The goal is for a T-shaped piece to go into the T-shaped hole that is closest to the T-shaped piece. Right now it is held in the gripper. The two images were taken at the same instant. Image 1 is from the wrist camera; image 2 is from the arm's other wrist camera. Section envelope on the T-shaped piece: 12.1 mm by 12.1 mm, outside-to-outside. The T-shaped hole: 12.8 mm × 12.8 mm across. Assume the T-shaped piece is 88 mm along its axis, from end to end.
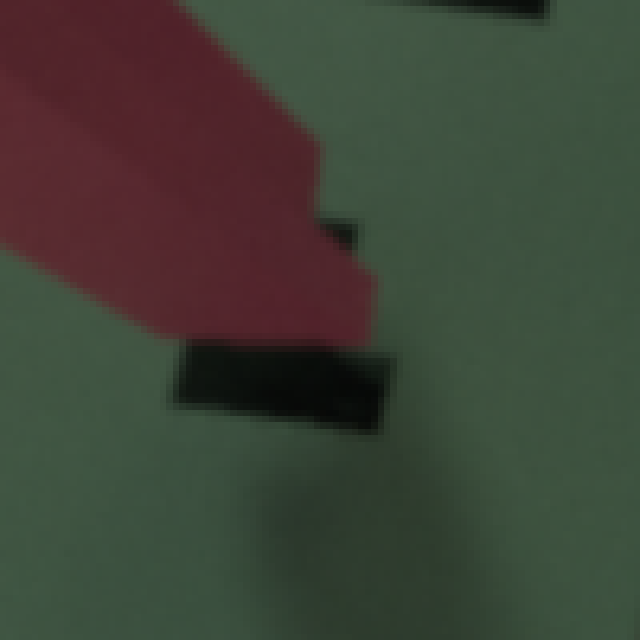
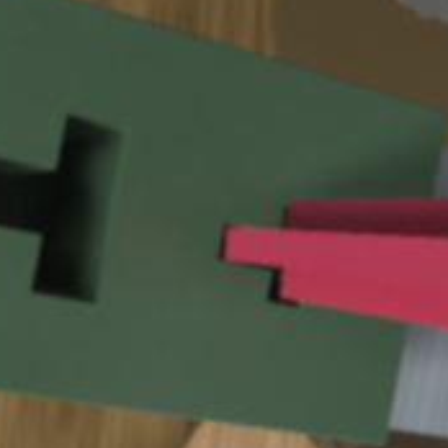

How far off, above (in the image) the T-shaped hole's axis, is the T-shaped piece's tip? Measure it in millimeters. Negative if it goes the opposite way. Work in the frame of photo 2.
0.4
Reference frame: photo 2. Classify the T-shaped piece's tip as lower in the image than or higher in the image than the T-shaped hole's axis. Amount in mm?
0.4 mm higher
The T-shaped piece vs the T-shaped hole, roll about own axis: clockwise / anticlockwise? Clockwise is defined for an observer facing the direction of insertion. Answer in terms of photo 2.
Anticlockwise
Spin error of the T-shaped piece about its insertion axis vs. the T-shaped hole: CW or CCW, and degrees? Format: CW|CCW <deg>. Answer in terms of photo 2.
CCW 7
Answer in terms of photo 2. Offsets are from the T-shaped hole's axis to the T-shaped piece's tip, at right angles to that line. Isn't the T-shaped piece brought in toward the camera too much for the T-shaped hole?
Yes
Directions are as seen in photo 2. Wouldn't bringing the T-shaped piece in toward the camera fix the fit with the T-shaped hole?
No
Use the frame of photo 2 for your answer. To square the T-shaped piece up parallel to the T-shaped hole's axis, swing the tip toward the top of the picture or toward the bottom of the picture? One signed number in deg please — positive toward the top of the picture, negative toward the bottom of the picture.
0
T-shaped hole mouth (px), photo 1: (298, 319)
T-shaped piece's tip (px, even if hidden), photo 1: (281, 244)
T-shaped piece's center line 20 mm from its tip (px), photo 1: (168, 154)
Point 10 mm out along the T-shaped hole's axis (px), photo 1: (248, 282)
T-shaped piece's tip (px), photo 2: (267, 247)
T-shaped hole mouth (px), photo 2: (266, 250)
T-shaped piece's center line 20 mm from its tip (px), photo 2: (356, 255)
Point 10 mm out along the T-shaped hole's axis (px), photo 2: (303, 254)
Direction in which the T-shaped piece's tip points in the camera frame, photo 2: [-0.38, -0.04, 0.92]
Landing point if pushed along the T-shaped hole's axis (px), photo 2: (245, 244)
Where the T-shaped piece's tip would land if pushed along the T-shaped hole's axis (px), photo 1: (312, 270)
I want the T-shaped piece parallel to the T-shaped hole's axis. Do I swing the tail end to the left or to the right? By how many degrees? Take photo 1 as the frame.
0 deg
